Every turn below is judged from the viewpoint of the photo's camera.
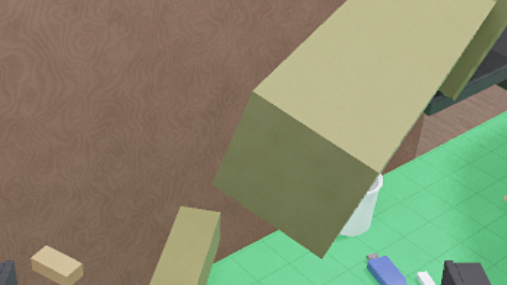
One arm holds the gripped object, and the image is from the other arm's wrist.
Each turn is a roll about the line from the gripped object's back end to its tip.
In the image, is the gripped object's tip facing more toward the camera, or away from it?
toward
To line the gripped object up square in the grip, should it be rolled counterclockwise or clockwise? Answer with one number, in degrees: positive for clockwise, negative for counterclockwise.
-18
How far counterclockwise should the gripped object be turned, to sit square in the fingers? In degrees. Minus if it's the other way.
18
